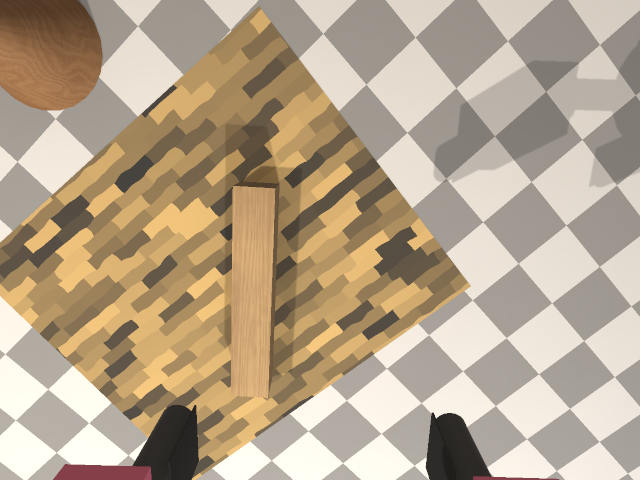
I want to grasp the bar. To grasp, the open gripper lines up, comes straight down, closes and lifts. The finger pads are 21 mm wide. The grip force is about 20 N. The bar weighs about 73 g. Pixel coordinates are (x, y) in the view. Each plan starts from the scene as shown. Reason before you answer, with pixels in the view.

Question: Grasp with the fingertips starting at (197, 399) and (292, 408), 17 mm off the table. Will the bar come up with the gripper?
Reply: Way in: clear.
Between the pads: nothing. They close 4 mm to the side of it.
Answer: No.

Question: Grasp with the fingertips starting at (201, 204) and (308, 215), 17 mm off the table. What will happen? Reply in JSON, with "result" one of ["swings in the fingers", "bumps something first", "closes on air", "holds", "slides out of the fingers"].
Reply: Way in: clear.
The fingers overlap it by 11 mm from their tips.
Width at the pads: 28 mm
Once gripped, the pads press on it head-on.
Weight: about 73 g
Center of mass: (254, 291), 61 mm horizontally from the middle of where it's gripped
The pads can hold that.
Answer: {"result": "holds"}
